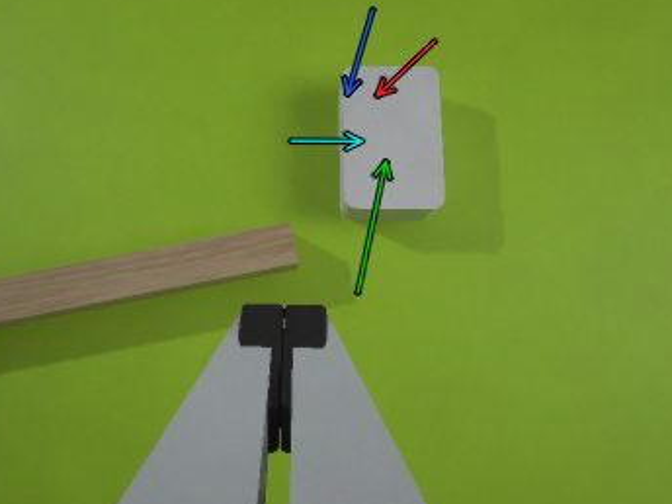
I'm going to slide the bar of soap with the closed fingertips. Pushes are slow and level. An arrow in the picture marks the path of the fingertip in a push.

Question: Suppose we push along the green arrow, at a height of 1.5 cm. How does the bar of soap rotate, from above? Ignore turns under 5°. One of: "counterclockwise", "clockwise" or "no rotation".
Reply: no rotation
